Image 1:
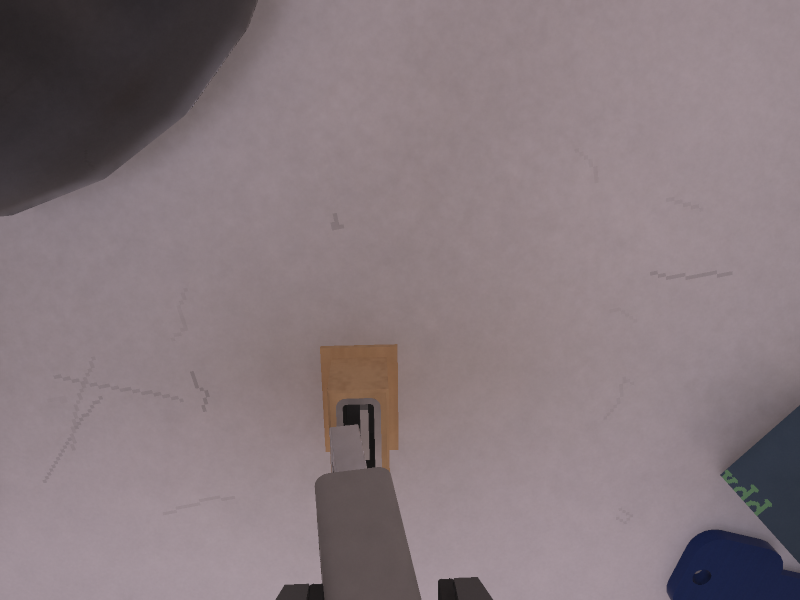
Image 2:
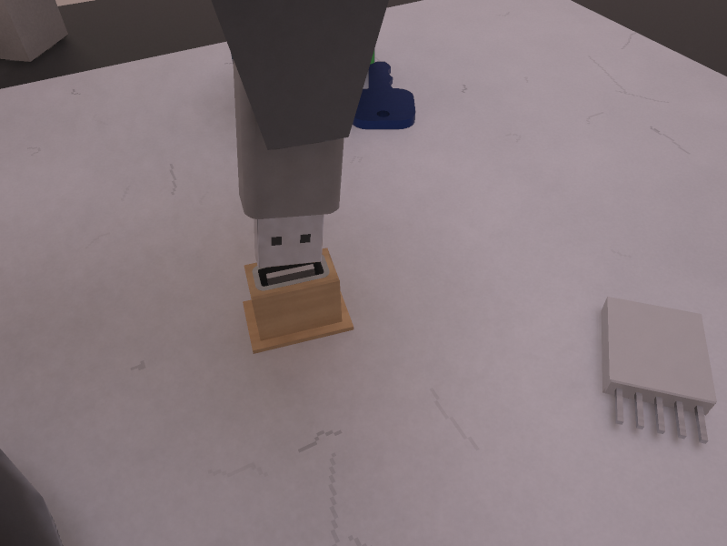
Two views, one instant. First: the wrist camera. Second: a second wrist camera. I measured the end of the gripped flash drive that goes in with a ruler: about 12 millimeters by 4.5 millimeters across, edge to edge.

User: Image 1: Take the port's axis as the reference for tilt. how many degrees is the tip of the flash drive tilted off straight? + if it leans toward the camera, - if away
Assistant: +7.5°
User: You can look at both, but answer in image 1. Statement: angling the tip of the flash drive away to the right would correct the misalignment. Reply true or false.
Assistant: true
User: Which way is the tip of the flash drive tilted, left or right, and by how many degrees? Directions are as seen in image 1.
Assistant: Left, 8.5 degrees
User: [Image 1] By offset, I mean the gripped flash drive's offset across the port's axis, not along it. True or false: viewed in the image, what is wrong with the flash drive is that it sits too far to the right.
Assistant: False
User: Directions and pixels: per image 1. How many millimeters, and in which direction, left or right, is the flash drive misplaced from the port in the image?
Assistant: 2 mm, left
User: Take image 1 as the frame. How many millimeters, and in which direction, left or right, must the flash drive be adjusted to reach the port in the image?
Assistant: 2 mm, right
